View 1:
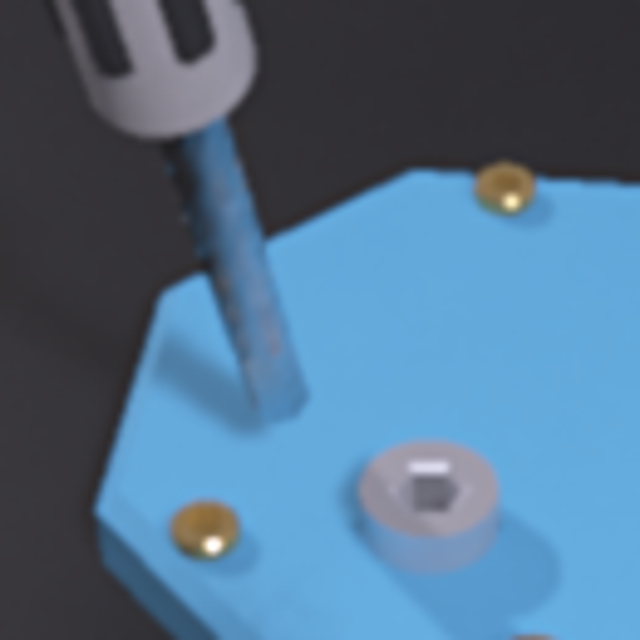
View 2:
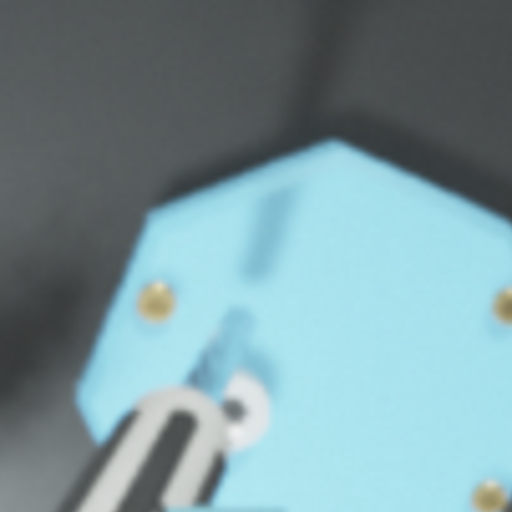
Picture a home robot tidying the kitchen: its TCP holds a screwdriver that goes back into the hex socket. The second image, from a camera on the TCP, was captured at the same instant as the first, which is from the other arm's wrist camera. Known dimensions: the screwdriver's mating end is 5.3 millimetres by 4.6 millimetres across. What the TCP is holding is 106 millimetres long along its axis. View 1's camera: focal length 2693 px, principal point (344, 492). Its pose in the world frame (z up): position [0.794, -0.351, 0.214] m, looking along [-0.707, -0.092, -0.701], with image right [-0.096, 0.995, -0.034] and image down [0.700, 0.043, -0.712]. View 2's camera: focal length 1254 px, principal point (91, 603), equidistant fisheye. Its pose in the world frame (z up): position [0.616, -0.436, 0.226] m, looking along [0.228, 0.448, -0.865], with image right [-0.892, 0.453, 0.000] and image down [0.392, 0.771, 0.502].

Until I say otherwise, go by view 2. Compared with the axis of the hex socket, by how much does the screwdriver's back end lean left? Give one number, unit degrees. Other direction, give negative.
15
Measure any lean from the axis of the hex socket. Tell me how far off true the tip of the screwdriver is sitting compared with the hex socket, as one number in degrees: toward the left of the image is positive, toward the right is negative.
-15°
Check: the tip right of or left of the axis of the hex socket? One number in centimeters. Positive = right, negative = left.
0.5
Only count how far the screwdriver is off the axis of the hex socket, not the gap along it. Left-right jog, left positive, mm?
5 mm
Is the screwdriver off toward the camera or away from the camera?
toward the camera
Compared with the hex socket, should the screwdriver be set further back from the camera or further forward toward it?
Further back
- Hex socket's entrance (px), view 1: (429, 487)
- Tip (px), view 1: (281, 402)
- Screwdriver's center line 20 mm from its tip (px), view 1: (236, 267)
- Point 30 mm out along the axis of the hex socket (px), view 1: (424, 214)
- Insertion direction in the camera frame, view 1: [0.03, 0.71, 0.70]
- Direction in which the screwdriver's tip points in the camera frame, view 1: [0.16, 0.52, 0.84]
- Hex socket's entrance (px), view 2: (230, 413)
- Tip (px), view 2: (239, 320)
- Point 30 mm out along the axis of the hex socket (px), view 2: (253, 499)
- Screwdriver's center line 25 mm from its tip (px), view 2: (208, 379)
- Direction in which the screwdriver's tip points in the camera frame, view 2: [0.26, -0.50, 0.83]
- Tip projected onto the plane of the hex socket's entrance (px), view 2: (237, 315)
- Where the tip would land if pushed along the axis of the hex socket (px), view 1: (282, 423)
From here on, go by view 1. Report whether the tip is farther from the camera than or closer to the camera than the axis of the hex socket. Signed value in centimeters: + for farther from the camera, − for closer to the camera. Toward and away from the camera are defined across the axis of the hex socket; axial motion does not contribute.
0.9
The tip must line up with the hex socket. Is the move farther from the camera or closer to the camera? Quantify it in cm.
0.9 cm closer
